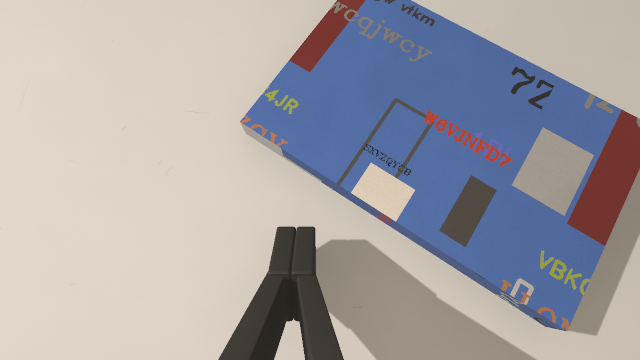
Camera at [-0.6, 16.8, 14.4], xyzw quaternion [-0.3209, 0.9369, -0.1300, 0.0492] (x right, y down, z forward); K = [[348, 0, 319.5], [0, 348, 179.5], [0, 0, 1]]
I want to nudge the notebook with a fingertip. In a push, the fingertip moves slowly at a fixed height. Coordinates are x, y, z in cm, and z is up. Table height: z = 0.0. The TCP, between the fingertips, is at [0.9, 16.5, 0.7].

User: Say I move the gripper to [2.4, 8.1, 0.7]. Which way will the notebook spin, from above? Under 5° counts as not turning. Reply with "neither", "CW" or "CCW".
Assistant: CW

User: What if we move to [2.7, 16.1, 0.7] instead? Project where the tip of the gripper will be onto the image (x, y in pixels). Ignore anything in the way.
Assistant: [267, 212]

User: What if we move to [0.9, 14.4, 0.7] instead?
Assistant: [329, 207]
